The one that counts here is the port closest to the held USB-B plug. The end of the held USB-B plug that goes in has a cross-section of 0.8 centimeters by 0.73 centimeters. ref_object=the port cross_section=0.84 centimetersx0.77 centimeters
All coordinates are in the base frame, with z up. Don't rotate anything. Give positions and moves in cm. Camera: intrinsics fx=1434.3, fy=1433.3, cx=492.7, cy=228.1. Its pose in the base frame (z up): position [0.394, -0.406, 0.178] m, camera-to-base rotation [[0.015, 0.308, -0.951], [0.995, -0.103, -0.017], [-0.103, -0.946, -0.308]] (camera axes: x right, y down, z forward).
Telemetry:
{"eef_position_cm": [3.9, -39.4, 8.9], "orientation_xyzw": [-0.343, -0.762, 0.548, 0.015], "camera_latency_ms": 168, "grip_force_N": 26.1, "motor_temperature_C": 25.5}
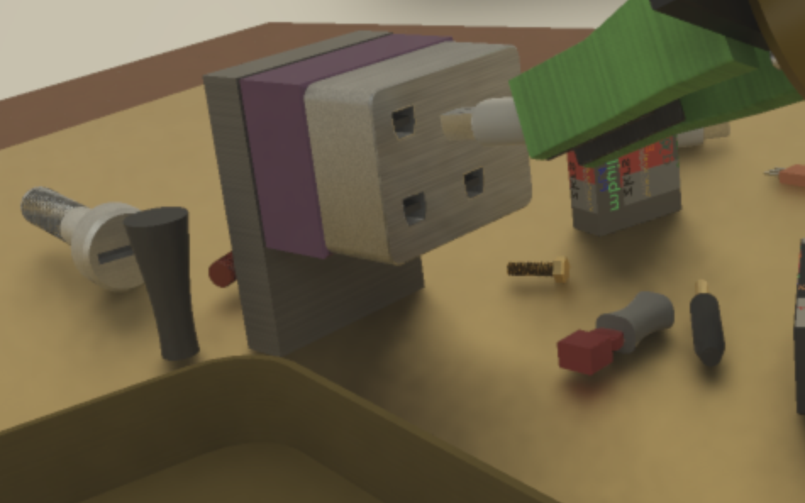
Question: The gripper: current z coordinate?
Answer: 8.9

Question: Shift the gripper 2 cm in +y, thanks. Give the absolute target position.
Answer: [3.9, -37.4, 8.9]

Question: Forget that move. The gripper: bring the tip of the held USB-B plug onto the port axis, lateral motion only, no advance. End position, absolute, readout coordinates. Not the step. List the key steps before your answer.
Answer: Now at [3.9, -39.4, 8.9]
Move by [0.4, -0.3, 0.1]
x: 3.9 + 0.4 = 4.3
y: -39.4 - 0.3 = -39.7
z: 8.9 + 0.1 = 9.0
Answer: [4.3, -39.7, 9.0]
